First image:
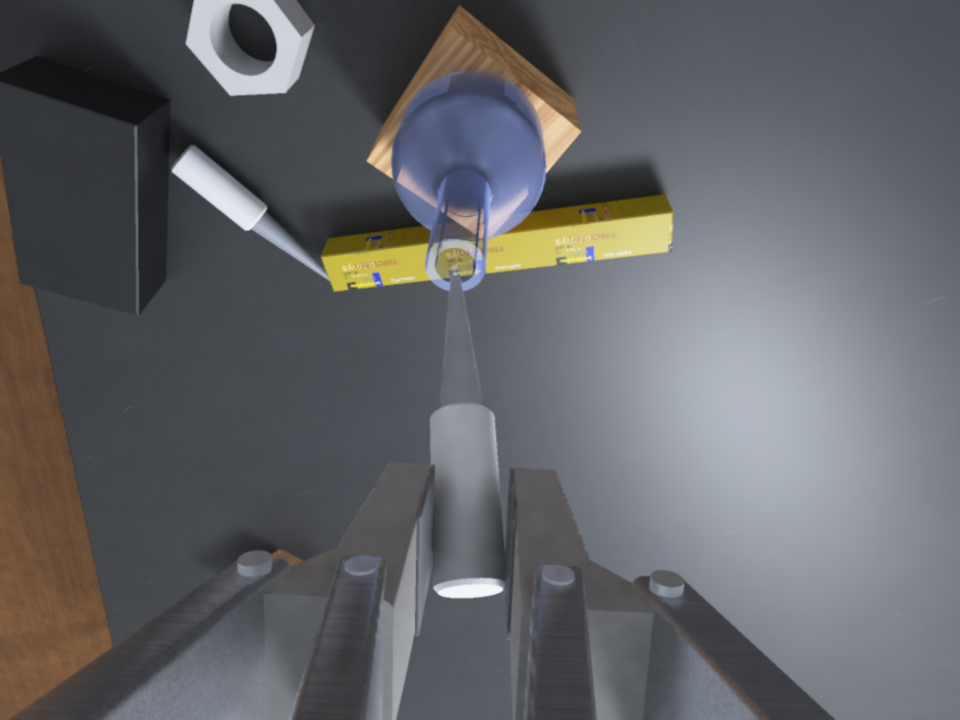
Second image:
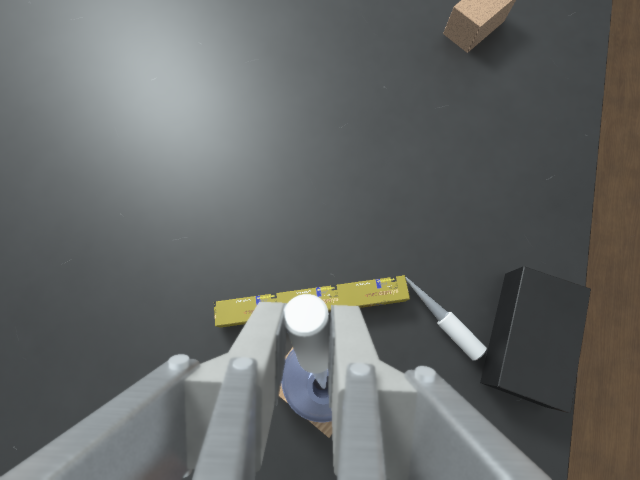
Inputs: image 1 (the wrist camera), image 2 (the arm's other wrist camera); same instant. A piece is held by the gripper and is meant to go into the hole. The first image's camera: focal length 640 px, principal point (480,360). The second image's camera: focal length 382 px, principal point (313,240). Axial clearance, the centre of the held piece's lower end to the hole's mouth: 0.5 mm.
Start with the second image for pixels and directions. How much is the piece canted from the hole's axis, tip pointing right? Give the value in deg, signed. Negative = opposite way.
+5
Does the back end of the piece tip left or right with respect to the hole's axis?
Left
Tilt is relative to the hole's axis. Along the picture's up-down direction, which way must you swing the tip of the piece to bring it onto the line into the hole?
Upward
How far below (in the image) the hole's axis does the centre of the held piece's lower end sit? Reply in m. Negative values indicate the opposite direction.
-0.0001
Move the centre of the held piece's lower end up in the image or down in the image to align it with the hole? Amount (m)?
0.0001 m down
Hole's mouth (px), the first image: (455,266)
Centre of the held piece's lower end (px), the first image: (454,267)
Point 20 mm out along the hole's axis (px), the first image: (449,307)
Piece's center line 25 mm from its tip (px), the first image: (458,344)
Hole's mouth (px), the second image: (323,386)
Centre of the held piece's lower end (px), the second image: (323,386)
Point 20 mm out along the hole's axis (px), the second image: (324,390)
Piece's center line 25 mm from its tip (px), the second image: (319,370)
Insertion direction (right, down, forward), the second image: [0.01, 0.28, 0.96]
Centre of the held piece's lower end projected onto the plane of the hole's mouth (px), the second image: (323,386)
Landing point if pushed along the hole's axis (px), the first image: (455,266)
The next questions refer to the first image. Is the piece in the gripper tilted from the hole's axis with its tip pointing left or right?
Left
